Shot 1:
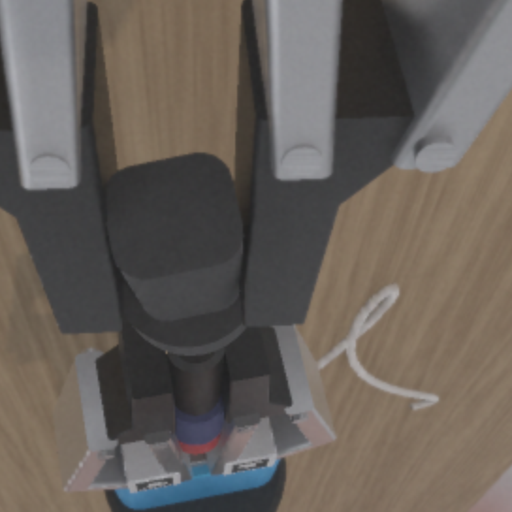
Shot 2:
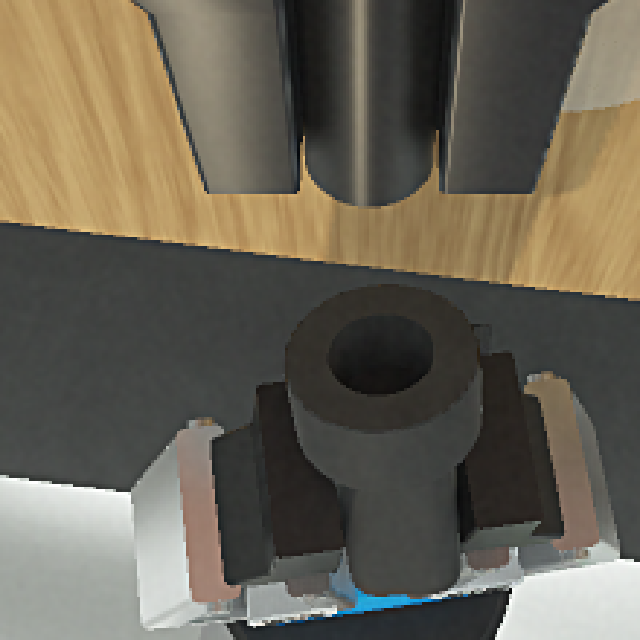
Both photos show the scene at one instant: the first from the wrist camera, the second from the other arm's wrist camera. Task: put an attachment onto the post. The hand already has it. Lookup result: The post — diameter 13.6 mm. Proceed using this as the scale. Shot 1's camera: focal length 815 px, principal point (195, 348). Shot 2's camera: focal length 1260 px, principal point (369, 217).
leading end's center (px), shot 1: (190, 287)
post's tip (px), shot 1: (195, 342)
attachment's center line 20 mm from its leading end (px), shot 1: (184, 262)
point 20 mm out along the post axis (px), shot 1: (195, 307)
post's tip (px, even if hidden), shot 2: (369, 163)
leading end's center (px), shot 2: (381, 353)
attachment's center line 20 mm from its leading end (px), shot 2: (392, 447)
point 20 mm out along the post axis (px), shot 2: (369, 265)
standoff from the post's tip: 36.7 mm
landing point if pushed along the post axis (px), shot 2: (383, 184)
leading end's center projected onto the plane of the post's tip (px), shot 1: (191, 354)
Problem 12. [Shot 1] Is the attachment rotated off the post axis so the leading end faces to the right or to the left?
right
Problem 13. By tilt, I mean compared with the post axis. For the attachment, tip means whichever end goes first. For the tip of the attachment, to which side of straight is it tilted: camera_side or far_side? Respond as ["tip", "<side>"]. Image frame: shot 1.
["tip", "far_side"]
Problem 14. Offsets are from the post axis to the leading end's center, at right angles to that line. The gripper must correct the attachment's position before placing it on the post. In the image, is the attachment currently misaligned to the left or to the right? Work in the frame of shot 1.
To the left
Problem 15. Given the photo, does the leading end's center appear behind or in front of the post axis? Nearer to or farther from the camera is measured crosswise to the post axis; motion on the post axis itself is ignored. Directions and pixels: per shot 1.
in front
